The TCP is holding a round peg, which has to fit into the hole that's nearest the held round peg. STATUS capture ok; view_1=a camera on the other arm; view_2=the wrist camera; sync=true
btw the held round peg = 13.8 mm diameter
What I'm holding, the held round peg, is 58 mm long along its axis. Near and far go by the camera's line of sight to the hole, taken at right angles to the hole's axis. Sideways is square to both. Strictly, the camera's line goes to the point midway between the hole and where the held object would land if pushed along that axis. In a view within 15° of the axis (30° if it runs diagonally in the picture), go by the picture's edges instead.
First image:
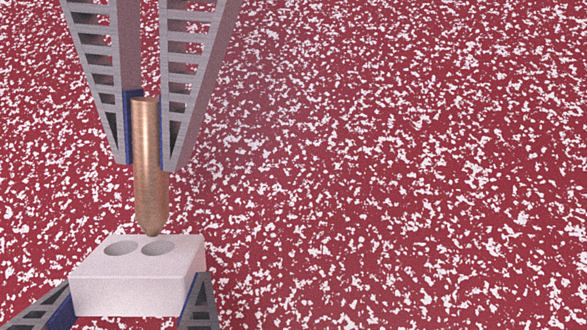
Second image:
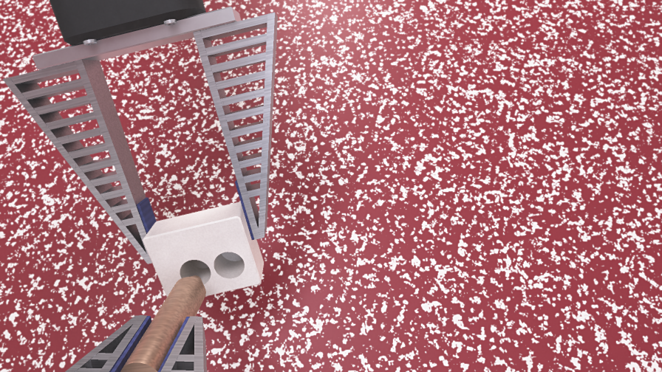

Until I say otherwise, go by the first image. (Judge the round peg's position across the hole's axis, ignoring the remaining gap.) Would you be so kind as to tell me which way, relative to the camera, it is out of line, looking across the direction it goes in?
Away from the camera

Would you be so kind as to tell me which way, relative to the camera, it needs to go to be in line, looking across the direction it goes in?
Toward the camera

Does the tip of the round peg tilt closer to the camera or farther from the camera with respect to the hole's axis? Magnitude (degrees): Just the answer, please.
farther, 2°

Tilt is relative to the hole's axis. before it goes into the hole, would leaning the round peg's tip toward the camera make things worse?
no

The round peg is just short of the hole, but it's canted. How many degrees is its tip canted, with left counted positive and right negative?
+5°

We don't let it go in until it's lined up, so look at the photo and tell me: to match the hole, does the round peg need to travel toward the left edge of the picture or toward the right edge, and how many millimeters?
Toward the right edge, 1 mm

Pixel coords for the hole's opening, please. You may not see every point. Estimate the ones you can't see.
(158, 247)

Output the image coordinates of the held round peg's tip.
(152, 234)

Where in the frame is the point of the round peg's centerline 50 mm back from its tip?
(150, 120)

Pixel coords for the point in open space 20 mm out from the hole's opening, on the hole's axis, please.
(153, 205)

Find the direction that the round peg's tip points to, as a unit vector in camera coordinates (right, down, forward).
[-0.08, 0.95, 0.30]

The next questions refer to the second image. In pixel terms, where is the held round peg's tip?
(196, 280)

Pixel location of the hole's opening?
(195, 273)

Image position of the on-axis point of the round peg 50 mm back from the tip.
(151, 360)

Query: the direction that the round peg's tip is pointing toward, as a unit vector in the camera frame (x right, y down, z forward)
[0.04, -0.36, 0.93]

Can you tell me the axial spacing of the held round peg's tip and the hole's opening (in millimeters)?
6 mm

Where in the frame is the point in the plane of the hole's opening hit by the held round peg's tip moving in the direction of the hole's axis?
(199, 272)

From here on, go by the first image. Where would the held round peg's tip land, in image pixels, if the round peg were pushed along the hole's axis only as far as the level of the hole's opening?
(154, 247)
